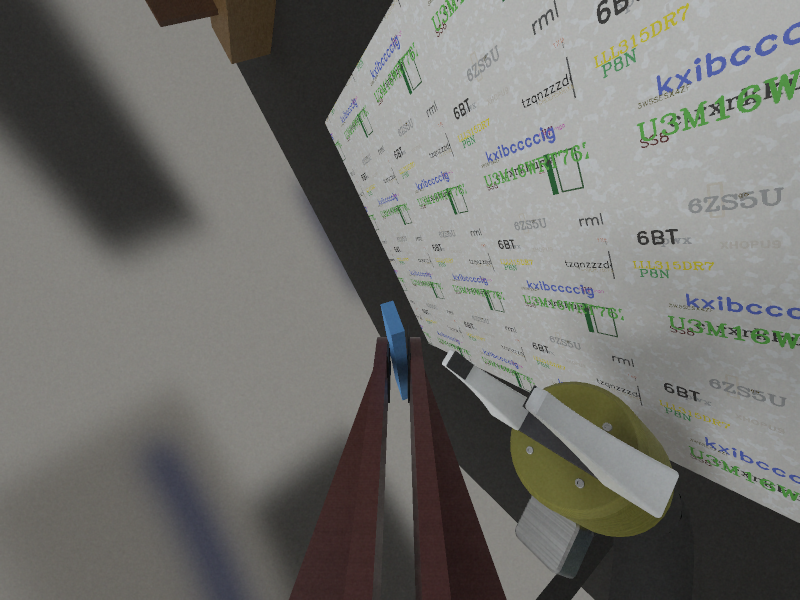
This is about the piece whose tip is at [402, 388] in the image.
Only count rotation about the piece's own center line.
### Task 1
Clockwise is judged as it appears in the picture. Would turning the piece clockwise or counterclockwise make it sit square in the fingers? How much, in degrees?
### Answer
18° clockwise
